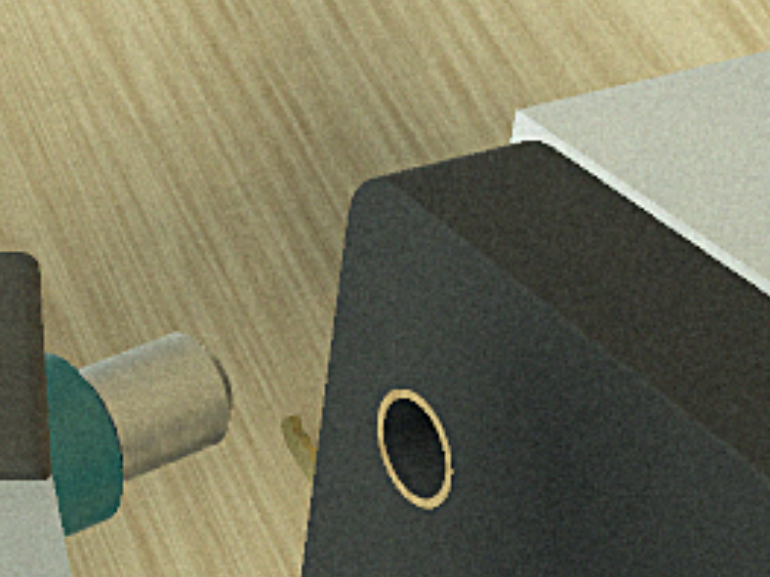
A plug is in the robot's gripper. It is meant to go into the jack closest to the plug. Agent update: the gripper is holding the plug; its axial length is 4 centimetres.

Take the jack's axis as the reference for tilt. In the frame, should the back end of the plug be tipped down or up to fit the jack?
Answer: up
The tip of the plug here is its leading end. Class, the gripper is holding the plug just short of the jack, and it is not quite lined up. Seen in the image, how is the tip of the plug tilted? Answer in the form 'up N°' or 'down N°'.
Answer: up 5.6°
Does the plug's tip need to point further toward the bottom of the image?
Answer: Yes
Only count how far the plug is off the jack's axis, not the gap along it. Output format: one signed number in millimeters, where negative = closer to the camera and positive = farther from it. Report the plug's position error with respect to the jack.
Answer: -23.1
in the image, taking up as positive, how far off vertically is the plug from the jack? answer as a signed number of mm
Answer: +11.2 mm
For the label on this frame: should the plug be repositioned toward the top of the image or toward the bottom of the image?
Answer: Bottom
